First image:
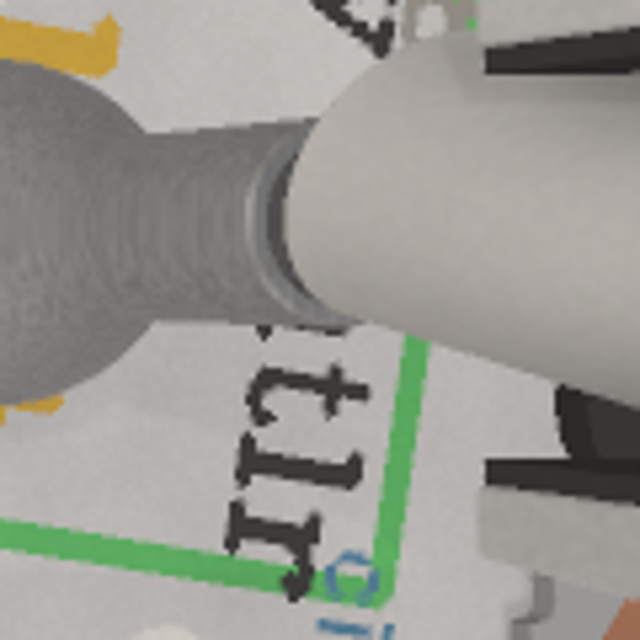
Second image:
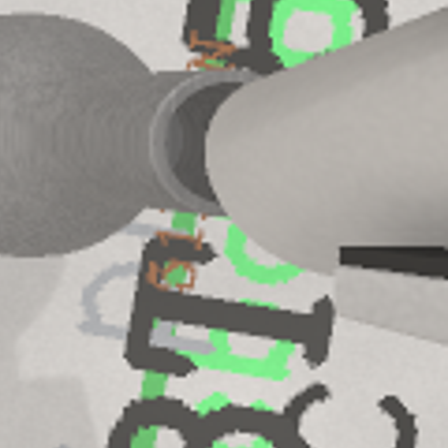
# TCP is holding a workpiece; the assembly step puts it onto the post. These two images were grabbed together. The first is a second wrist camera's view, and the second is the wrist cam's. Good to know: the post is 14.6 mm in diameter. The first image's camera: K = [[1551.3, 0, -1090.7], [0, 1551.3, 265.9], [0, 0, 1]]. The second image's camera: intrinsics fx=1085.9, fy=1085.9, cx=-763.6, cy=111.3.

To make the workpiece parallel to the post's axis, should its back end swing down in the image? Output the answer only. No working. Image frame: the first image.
no
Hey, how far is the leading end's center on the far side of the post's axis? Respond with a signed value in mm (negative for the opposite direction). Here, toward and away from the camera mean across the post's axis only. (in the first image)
-2.1
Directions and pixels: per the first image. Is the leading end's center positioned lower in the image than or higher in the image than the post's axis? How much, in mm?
higher, 2.6 mm
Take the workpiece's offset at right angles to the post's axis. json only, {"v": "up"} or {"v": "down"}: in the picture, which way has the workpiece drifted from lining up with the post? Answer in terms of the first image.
{"v": "up"}
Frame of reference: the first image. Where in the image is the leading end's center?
(421, 178)
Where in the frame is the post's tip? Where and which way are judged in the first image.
(345, 221)
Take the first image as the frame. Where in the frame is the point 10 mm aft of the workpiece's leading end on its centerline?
(598, 217)
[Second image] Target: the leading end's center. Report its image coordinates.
(317, 173)
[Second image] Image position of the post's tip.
(230, 143)
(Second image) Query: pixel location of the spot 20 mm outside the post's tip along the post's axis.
(436, 151)
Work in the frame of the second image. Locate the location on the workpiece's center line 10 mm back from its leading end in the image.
(420, 145)
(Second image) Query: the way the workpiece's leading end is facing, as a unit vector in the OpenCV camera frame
[0.10, 0.28, 0.95]
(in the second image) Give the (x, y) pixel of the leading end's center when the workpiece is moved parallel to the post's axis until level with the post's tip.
(255, 169)
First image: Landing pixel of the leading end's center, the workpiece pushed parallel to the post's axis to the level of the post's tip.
(316, 184)
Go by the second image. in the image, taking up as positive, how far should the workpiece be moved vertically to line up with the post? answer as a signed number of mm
+2.4 mm
